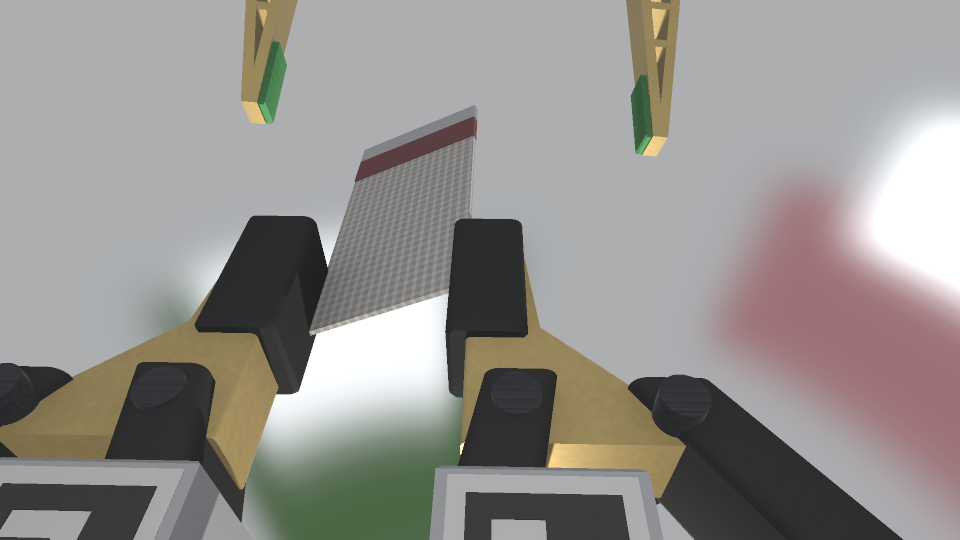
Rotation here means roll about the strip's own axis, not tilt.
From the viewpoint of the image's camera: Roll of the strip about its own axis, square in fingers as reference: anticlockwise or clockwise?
Anticlockwise

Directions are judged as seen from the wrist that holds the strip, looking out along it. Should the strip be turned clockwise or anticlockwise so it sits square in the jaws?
Clockwise
